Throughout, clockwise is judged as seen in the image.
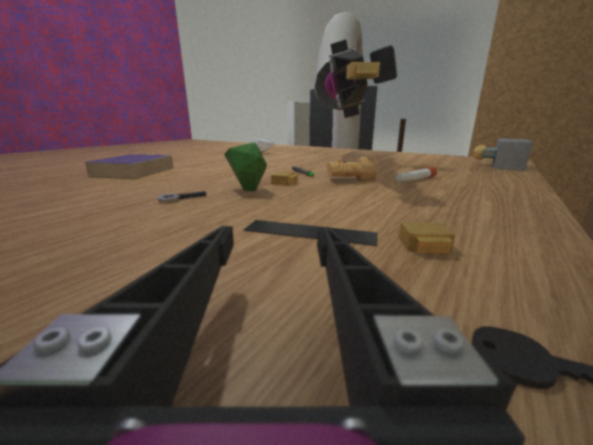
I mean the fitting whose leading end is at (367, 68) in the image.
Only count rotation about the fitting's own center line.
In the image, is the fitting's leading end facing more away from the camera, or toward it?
Toward
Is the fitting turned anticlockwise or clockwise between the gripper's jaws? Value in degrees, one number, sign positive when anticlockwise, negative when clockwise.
-15
